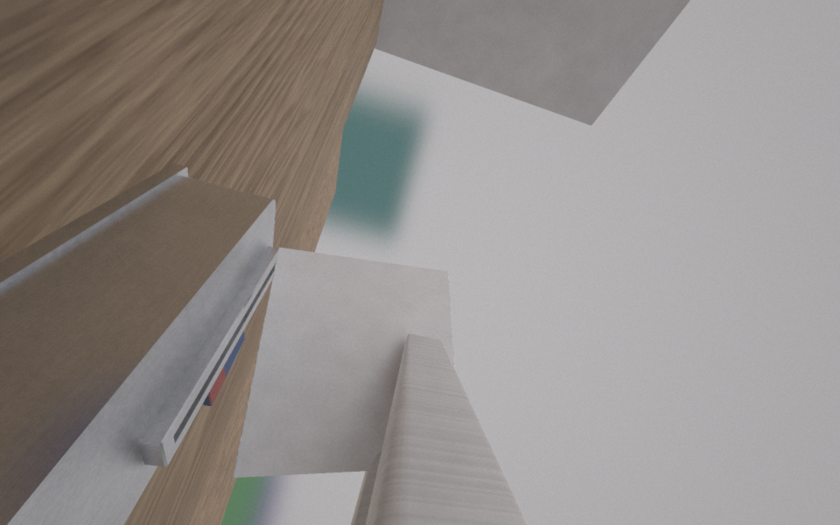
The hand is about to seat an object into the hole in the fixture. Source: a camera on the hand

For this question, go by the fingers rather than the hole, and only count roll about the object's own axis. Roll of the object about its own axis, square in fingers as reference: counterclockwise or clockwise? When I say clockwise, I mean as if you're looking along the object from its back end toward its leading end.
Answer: counterclockwise

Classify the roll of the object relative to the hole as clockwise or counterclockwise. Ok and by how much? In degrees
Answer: counterclockwise, 26°

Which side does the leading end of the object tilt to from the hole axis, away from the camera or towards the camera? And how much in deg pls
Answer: towards, 6°

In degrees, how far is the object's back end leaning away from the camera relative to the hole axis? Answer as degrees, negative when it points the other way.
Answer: +6

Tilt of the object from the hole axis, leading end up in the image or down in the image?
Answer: down

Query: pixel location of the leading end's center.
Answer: (259, 345)

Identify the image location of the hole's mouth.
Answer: (238, 328)

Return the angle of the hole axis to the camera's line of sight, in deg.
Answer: 76°

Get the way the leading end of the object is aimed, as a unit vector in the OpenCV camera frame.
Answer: [-0.94, -0.14, -0.31]

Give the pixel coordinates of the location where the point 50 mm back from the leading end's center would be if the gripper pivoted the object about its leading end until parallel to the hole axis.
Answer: (420, 375)

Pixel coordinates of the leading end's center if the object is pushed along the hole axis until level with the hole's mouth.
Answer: (233, 341)

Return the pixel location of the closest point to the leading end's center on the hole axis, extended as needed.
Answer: (264, 333)
